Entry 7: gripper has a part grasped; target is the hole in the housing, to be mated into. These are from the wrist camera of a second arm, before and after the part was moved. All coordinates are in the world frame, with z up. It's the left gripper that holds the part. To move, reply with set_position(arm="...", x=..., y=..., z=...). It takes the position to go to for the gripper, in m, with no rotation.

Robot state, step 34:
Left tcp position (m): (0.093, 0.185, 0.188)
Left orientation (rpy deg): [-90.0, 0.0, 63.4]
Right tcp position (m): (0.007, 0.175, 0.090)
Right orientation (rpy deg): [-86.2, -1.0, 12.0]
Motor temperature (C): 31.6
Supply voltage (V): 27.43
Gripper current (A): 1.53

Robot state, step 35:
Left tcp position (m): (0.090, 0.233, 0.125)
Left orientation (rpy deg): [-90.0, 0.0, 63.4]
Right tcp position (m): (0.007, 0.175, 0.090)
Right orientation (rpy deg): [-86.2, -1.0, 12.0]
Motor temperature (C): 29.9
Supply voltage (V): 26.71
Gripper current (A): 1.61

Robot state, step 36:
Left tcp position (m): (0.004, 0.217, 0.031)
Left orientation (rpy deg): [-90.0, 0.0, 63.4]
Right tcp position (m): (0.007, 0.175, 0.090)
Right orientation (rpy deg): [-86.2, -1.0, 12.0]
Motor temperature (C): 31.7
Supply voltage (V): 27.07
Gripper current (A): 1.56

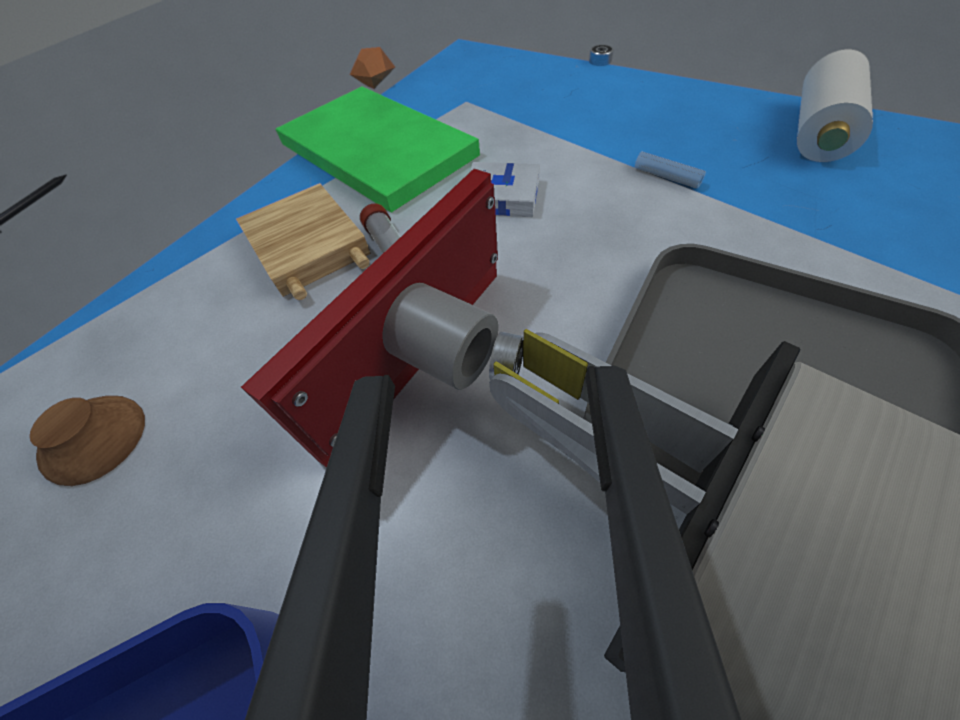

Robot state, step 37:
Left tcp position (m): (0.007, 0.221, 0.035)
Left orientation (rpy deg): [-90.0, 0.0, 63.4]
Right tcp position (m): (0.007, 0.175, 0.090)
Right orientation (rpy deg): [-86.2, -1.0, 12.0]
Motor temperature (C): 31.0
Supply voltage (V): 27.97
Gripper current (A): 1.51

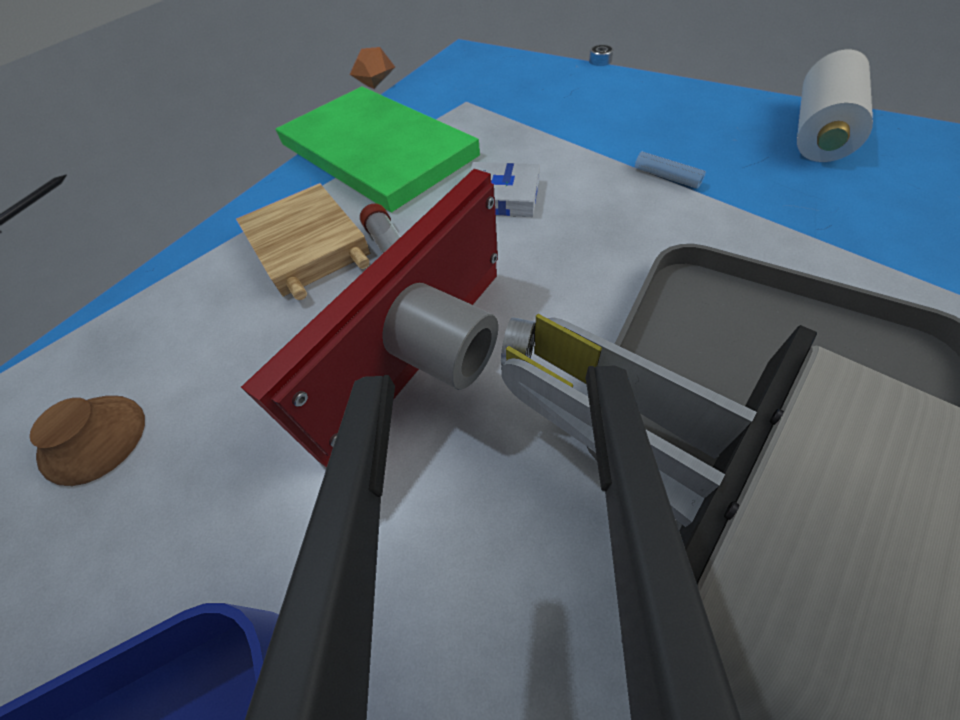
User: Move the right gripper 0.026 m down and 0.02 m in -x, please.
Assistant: set_position(arm="right", x=-0.013, y=0.175, z=0.064)
